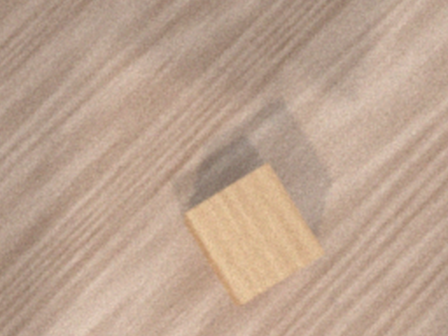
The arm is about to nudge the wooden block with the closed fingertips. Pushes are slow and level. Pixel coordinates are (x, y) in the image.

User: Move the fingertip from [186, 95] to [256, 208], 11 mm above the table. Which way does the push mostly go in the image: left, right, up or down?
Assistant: down

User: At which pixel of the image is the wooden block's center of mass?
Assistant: [250, 237]

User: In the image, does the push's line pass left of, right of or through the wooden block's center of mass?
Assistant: Right of it

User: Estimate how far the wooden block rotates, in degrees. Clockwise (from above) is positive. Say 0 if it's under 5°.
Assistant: 36
